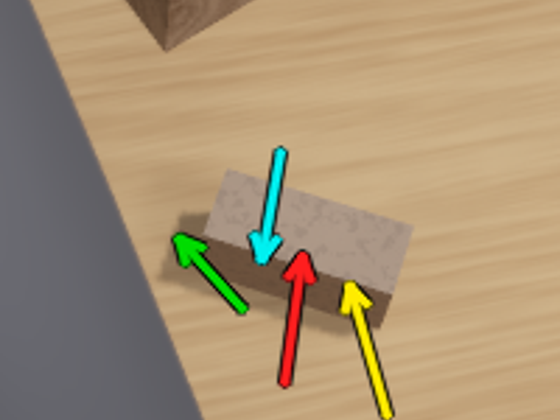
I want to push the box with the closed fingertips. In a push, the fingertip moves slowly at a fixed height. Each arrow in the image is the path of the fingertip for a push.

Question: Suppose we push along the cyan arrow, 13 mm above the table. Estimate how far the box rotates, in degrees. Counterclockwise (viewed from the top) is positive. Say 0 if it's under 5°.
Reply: 34
